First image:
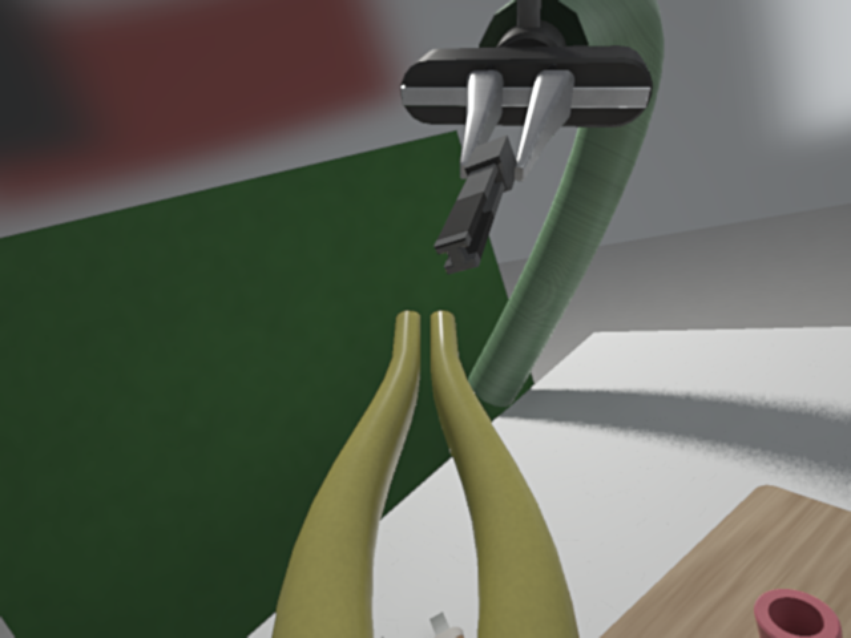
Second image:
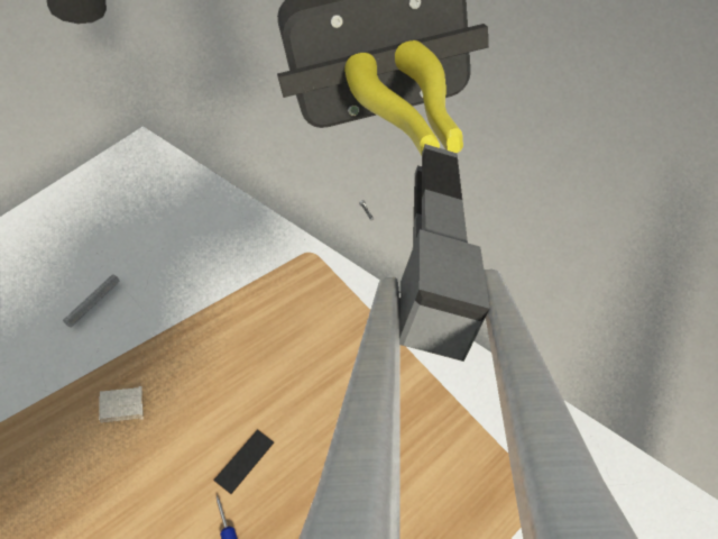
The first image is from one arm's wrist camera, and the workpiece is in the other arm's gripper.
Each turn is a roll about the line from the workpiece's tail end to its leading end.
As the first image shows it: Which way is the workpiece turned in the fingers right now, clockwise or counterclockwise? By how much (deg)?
23° counterclockwise

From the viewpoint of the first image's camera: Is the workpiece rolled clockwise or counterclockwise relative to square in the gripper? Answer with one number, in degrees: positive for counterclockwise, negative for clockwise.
23

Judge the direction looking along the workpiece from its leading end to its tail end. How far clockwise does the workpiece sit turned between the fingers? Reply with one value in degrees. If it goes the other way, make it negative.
-23
